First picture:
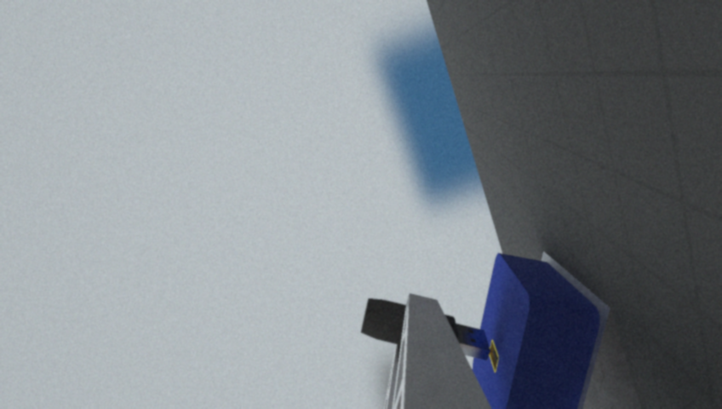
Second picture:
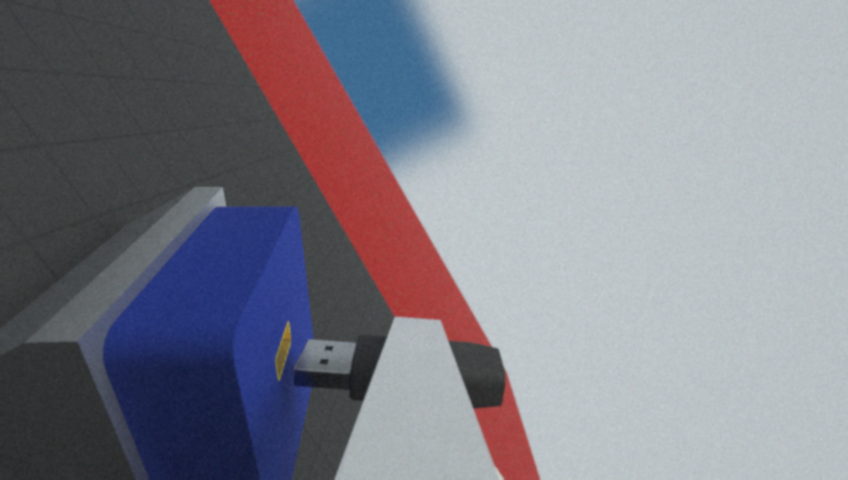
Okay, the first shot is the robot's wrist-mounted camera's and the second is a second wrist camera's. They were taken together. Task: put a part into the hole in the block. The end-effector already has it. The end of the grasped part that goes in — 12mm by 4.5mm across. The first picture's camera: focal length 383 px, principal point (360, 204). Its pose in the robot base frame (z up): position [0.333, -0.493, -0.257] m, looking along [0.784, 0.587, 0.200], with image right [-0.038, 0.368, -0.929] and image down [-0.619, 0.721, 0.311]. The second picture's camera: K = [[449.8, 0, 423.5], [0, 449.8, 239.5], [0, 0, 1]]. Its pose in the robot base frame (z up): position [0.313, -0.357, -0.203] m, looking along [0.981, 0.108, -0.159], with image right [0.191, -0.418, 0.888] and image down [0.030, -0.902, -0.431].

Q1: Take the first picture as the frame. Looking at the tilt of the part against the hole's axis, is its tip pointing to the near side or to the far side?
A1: far side

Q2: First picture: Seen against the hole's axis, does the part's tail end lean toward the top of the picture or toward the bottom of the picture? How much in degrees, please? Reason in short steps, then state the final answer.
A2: Tip at (485, 344)
30 mm back along its center line: (404, 324)
If it were straight, that would be at (403, 326)
The difference has a component of 2.0 px toward the top of the picture
At about 2.83 px/mm, that's 2.0 / 2.83 = 0.7 mm
Its tail end leans asin(0.7 / 30) = 1° that way, so its tip points toward the bottom of the picture
So: up, 1°

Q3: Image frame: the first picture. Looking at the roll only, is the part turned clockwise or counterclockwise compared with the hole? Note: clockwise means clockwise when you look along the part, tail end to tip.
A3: clockwise

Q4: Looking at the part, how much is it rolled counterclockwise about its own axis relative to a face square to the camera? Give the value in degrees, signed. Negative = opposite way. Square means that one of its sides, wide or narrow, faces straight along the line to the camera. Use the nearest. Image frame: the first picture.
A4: -33

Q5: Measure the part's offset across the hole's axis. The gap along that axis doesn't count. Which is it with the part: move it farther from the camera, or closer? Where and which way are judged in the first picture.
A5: Move it farther from the camera, 1.7 mm.

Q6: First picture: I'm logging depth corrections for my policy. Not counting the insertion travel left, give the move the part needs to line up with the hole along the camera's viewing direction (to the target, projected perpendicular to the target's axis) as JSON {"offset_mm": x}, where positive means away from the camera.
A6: {"offset_mm": 1.7}
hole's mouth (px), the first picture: (493, 355)
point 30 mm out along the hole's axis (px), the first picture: (411, 336)
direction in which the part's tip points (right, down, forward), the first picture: [0.97, 0.22, -0.06]
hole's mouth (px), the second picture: (283, 349)
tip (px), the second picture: (301, 361)
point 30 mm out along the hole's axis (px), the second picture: (419, 346)
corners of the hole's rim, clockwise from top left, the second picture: (288, 323), (290, 340), (278, 378), (275, 360)
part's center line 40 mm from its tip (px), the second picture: (477, 374)
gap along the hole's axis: 3.5 mm
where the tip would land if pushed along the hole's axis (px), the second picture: (285, 361)
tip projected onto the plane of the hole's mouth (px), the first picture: (495, 347)
